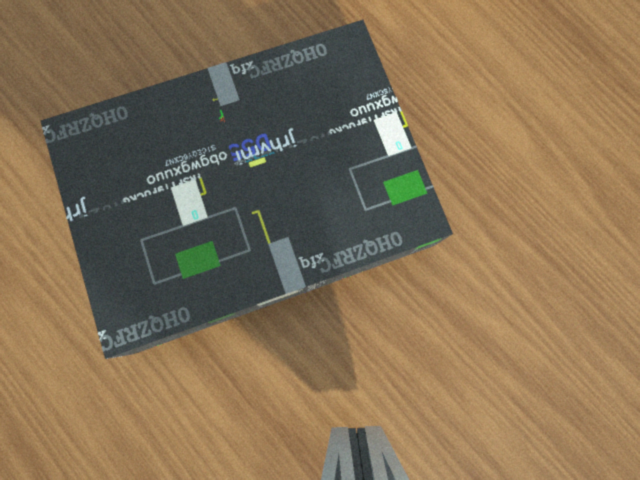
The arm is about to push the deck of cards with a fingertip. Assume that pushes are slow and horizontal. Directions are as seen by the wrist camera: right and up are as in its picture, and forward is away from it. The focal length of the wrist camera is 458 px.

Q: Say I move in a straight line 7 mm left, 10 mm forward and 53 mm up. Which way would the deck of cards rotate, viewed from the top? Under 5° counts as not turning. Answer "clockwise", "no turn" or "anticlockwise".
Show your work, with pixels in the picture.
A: The push goes from [355, 437] to [326, 213].
In the picture, it goes mostly up.
The center of mass is at [248, 186].
The push's line passes right of the center of mass.
Pushing up, right of the center of mass, turns it counterclockwise.
Answer: anticlockwise

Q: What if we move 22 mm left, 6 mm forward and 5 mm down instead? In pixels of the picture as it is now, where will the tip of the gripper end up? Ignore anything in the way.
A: [265, 448]

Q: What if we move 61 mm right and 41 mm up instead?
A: [616, 260]

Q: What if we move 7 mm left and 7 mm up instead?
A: [324, 409]
